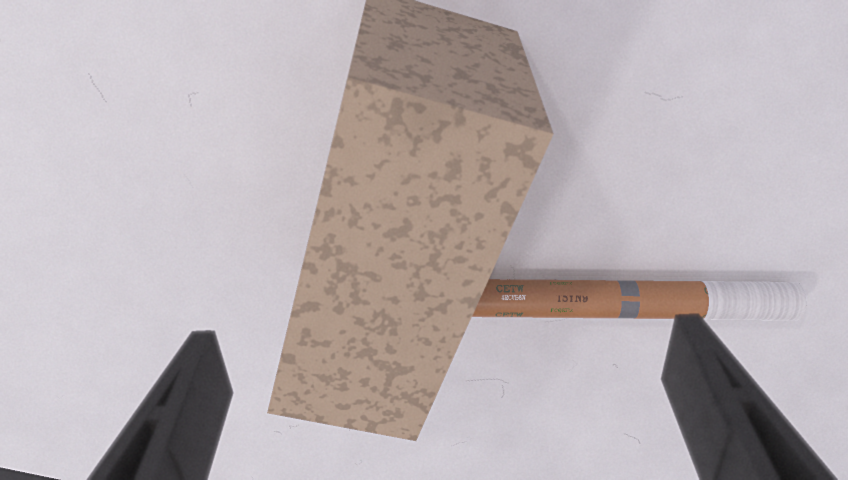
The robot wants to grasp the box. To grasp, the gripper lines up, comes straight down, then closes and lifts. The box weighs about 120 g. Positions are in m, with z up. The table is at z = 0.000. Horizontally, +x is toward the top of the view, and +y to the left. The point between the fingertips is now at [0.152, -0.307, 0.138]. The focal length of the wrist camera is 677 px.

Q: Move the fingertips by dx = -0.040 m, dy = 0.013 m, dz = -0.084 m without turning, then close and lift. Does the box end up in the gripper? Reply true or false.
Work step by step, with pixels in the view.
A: Open fingertips: [268, 259] and [521, 250]
Their height above the table: 0.054 m
Way in: clear.
The fingers overlap it by 0.023 m from their tips.
Width at the pads: 0.058 m
Once gripped, the pads press on it about 15° from head-on.
Weight: about 120 g
Center of mass: [393, 220], 0.003 m horizontally from the middle of where it's gripped
The pads can hold that.
Answer: true

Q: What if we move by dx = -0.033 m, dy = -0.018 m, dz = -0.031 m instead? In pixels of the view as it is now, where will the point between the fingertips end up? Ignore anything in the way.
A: [512, 360]

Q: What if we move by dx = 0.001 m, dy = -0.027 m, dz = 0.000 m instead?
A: [596, 352]

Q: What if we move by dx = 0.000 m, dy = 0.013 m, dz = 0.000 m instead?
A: [371, 355]

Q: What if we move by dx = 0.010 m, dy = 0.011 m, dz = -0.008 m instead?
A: [385, 283]

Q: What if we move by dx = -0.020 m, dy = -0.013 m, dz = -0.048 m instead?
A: [487, 278]

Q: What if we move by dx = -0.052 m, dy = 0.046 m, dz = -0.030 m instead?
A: [262, 416]

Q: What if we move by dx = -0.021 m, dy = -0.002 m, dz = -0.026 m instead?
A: [447, 340]

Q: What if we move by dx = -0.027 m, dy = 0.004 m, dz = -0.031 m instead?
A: [422, 343]
